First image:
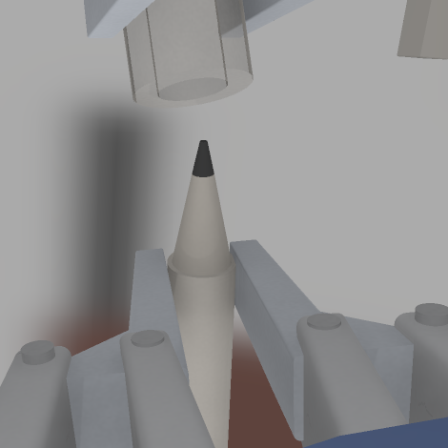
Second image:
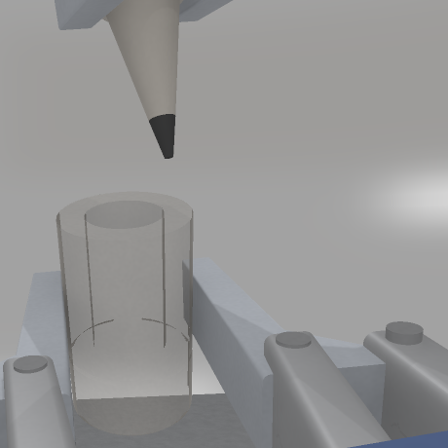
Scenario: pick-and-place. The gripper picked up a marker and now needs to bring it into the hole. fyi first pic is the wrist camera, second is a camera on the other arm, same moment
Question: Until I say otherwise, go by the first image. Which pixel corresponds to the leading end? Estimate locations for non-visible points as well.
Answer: (203, 141)

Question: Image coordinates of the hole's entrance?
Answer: (192, 89)

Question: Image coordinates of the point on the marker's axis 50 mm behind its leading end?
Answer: (199, 359)

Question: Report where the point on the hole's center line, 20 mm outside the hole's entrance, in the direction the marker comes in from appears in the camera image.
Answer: (205, 184)

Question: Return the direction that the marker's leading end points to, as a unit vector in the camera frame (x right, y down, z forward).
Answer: [-0.02, -0.87, -0.50]

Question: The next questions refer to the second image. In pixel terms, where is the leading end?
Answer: (168, 157)

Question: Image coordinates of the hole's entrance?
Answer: (124, 213)

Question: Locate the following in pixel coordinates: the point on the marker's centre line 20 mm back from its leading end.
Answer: (147, 34)

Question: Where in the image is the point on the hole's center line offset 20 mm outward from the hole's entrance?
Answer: (119, 104)

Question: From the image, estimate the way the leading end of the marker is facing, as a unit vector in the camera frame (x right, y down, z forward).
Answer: [0.16, 0.99, -0.05]

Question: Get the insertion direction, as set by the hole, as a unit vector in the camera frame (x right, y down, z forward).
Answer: [0.07, 0.89, 0.46]

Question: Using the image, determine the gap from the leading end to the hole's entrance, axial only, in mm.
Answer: 14.0 mm

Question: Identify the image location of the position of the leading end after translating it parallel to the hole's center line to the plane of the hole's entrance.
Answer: (169, 240)

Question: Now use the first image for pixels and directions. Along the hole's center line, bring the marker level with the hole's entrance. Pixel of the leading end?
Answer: (193, 66)

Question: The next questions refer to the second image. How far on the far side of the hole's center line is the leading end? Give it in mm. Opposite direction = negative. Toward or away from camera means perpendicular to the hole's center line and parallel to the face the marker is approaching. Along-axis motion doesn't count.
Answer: -13.2

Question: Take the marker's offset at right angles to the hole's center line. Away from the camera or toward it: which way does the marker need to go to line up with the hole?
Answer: away

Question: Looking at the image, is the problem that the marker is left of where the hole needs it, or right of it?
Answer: It's right of it.

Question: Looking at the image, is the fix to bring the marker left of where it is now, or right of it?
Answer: The fix is to bring it left.

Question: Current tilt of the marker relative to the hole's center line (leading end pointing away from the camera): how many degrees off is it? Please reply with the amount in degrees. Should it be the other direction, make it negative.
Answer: -29

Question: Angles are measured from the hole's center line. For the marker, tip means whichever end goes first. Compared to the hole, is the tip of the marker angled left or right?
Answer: Right.

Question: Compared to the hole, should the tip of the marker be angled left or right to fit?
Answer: Left.

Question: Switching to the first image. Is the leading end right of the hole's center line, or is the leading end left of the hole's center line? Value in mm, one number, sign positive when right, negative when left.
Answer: +0.8

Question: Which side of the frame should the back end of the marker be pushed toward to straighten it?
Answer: Right

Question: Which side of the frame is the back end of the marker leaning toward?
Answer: Left
